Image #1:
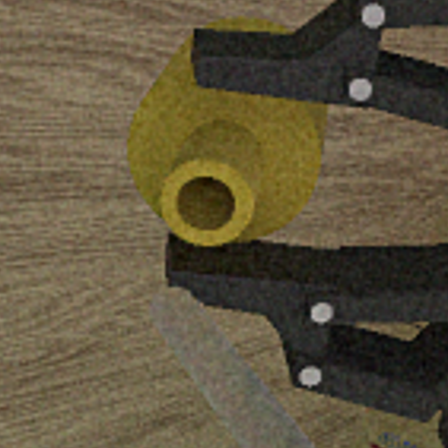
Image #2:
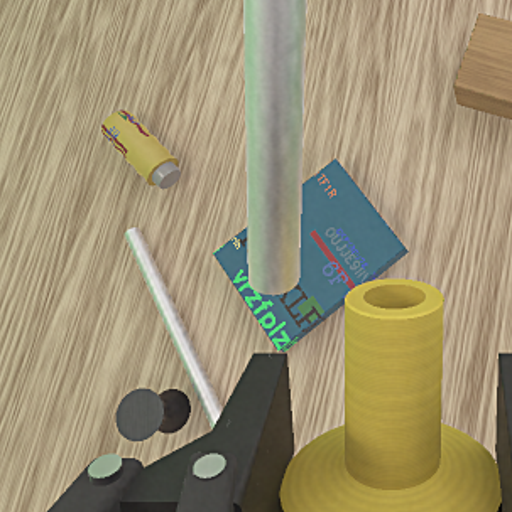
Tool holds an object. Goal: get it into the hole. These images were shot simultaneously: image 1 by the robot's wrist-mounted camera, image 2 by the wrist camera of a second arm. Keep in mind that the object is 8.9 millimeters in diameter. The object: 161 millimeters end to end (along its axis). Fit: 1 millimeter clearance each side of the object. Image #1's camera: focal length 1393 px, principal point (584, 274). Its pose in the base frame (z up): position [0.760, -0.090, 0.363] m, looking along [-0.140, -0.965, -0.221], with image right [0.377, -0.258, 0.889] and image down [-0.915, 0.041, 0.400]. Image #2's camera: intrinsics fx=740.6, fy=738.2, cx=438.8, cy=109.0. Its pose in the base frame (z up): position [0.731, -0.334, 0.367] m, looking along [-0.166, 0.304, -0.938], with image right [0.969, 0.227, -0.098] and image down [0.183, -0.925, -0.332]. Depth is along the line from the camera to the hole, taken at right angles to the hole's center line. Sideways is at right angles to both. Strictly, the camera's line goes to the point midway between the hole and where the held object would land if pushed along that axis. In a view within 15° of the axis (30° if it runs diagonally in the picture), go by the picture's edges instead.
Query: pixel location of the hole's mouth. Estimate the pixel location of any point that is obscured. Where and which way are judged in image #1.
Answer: (205, 203)

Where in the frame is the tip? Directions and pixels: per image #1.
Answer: (172, 308)

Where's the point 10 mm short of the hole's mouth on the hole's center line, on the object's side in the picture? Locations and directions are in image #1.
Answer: (199, 220)

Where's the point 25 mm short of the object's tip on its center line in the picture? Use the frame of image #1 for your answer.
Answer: (205, 352)

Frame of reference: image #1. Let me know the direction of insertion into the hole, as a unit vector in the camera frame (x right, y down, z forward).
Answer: [-0.14, -0.35, 0.93]

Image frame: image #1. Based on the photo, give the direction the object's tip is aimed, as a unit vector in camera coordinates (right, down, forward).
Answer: [-0.48, -0.30, 0.83]

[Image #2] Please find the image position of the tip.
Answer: (274, 277)

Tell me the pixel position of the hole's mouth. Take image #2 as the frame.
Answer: (394, 296)

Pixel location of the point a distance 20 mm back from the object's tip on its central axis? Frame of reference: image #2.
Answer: (274, 185)

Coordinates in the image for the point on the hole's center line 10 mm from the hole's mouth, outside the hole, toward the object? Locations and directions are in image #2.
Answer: (395, 241)

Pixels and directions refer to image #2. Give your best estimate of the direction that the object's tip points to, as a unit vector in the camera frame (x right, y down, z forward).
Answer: [-0.11, 0.87, 0.48]

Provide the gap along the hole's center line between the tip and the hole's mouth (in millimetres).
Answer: 1.7

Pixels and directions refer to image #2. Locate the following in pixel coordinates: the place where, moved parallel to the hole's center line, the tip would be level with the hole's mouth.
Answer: (274, 286)

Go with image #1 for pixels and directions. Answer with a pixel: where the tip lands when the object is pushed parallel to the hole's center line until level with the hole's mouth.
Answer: (173, 305)

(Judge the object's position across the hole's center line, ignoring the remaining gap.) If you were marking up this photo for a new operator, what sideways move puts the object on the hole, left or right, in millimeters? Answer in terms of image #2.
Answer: Right, 21.1 mm

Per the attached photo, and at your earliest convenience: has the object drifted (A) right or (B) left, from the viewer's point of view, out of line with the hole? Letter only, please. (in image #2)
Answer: B

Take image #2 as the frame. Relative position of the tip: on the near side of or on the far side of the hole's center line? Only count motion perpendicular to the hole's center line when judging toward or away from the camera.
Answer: Far side

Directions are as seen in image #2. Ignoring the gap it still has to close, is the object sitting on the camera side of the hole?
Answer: No

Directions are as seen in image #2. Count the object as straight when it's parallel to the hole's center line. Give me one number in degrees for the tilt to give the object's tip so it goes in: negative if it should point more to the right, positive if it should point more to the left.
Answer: -2.4°

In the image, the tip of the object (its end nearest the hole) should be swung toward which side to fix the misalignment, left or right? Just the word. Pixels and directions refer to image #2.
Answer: right

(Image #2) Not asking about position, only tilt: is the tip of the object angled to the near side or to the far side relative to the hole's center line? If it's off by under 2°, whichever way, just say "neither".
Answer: Far side

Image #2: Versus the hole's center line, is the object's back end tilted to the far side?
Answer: No

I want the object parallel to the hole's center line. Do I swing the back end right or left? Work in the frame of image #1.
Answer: Left

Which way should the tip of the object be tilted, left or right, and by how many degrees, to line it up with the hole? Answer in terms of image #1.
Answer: Right, 18.6 degrees

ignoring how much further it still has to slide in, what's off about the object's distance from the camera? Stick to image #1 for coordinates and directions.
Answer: it's too far

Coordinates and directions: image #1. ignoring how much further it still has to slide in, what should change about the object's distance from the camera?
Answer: make it closer
